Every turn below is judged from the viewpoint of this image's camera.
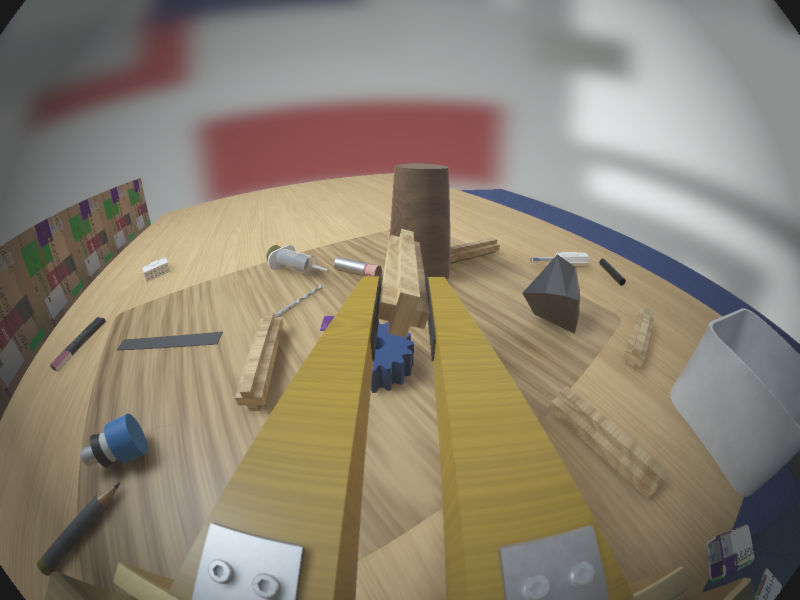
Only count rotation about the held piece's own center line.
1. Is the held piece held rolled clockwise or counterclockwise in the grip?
Clockwise

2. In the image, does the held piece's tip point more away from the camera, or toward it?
Away

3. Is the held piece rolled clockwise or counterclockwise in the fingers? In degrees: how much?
14.8° clockwise
